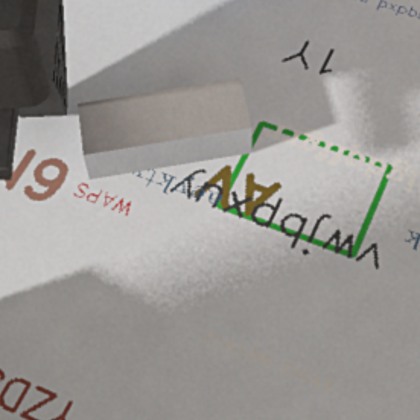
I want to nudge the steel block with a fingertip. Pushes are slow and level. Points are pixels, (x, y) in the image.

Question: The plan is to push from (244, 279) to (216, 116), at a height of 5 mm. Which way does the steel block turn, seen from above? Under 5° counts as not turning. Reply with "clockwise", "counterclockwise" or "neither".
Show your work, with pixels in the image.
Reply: In the image, it goes mostly up.
The center of mass is at (165, 128). Projected to the push's height, it's at (166, 133).
The push's line passes right of the center of mass.
Pushing up, right of the center of mass, turns it counterclockwise.
Answer: counterclockwise
